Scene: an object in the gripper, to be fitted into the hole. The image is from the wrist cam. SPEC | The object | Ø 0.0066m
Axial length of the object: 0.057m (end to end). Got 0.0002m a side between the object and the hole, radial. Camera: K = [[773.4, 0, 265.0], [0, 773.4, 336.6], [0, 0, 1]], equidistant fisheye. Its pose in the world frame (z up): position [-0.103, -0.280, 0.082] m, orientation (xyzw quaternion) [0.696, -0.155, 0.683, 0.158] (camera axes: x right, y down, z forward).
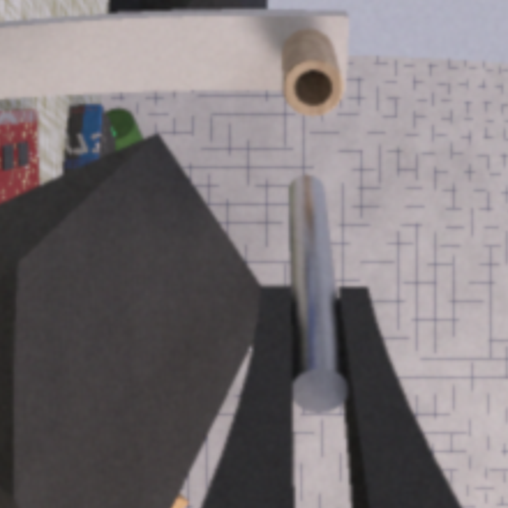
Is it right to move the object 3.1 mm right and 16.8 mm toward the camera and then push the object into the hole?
Yes. It's already straight, so go ahead.
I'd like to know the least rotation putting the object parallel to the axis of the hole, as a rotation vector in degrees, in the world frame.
[0, 0, 0]
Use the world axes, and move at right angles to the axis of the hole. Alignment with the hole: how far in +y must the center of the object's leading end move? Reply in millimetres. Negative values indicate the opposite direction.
16.8
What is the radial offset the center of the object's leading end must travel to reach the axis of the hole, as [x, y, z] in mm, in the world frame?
[-2.7, 16.8, 1.2]
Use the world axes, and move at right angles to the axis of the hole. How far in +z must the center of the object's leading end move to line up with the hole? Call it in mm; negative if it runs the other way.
1.2
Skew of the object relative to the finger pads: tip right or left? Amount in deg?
0°
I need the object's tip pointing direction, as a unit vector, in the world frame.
[0.99, 0.16, 0.00]
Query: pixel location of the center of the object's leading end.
(306, 191)
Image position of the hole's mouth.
(313, 88)
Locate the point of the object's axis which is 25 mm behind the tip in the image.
(311, 258)
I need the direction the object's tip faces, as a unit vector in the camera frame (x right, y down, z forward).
[0.02, -0.57, 0.82]
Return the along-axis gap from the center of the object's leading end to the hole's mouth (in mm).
8.5
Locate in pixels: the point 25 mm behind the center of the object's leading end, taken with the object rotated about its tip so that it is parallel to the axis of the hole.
(311, 258)
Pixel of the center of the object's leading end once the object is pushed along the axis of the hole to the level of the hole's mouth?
(305, 173)
